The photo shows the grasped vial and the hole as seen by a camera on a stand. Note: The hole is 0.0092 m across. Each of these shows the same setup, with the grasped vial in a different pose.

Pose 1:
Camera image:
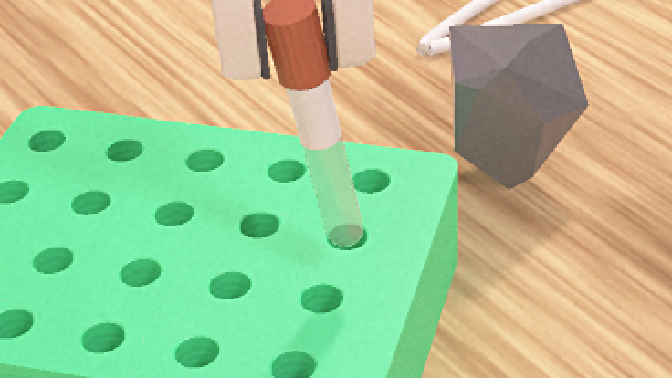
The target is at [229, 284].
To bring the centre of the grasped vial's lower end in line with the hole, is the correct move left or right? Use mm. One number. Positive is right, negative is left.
-26
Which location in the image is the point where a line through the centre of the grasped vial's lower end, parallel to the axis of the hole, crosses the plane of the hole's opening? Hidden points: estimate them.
[350, 277]

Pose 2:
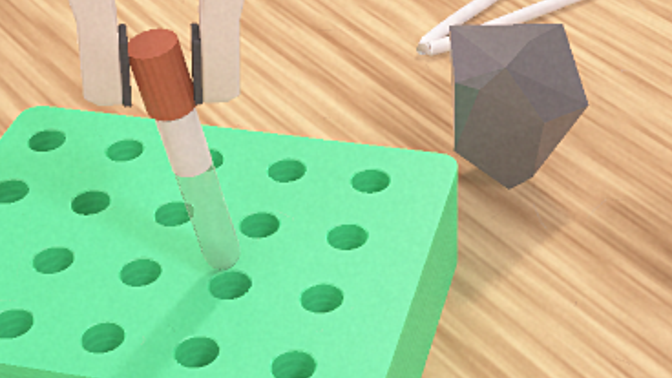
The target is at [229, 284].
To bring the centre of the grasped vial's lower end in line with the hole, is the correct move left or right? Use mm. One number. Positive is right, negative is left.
0
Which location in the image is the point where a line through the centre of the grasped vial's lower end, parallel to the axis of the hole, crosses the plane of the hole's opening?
[226, 269]

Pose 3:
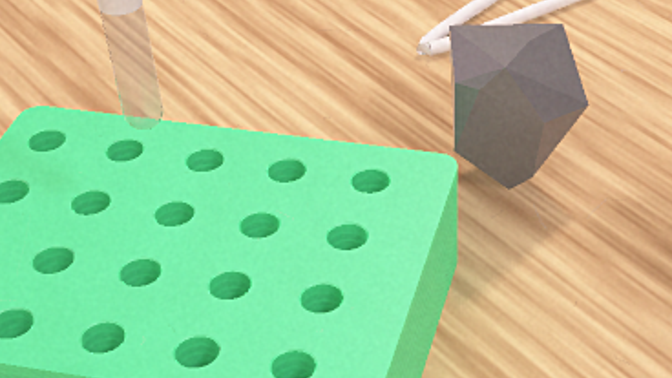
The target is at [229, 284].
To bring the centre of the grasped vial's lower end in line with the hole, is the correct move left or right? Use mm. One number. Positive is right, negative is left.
11
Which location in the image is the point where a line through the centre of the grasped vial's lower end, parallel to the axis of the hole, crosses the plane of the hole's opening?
[172, 253]

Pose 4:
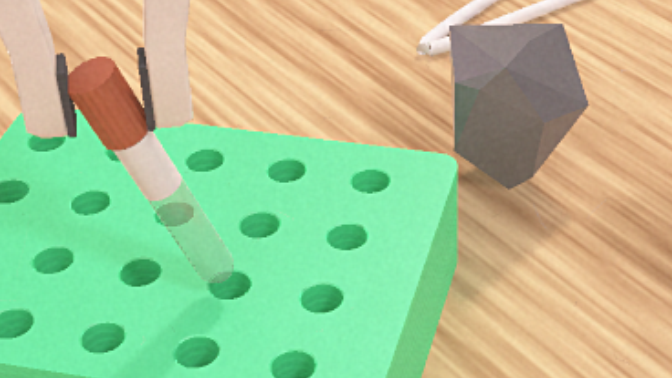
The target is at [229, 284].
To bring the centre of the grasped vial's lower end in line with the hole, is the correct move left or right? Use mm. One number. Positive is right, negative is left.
1
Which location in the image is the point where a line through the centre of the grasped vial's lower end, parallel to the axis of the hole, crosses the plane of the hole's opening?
[224, 289]

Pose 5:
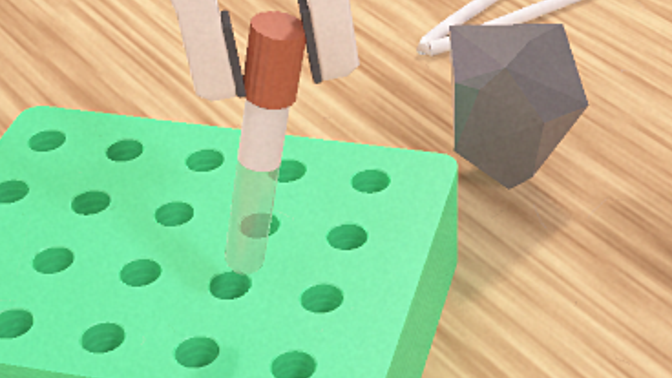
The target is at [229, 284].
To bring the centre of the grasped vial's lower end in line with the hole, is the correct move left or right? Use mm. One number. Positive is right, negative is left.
-3
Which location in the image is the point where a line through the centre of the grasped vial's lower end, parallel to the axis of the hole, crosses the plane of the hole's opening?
[249, 310]

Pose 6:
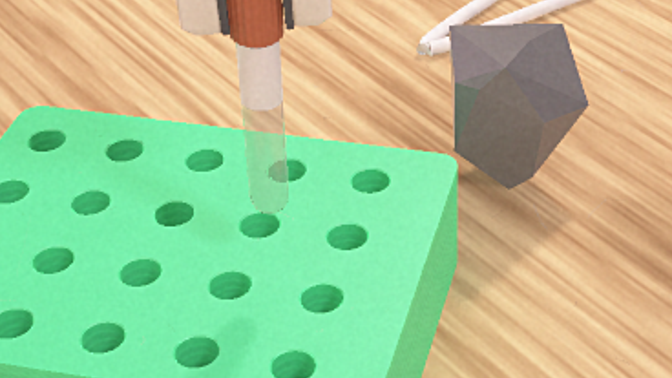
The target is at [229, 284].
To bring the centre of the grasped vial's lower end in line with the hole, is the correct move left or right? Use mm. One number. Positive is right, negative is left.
-11
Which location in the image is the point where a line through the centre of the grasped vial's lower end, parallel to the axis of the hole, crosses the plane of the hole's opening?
[278, 267]

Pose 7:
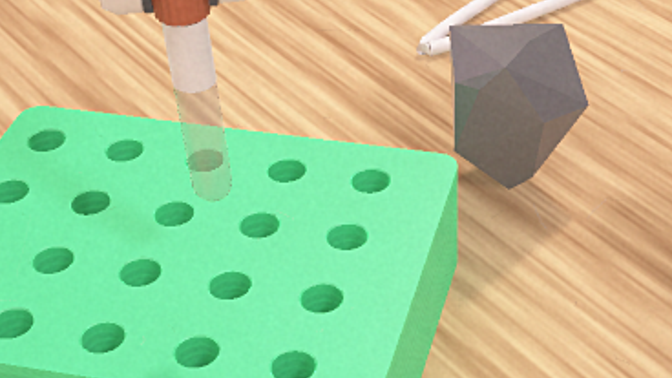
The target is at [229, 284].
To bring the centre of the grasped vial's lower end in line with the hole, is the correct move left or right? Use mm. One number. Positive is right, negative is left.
0
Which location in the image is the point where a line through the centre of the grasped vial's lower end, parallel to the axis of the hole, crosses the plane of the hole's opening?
[229, 284]

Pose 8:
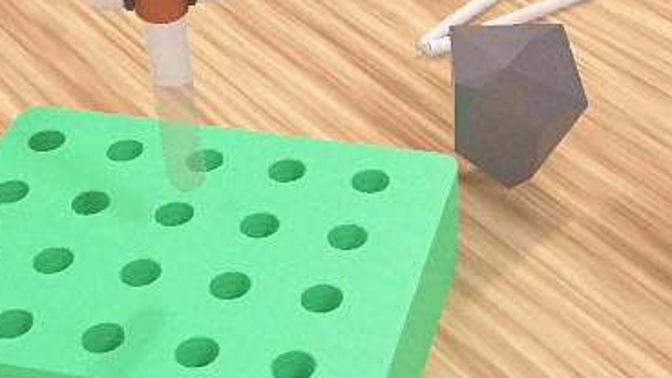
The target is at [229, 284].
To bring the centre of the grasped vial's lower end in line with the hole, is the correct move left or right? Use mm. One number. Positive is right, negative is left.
5
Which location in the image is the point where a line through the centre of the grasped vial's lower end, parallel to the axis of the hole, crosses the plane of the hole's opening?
[200, 251]
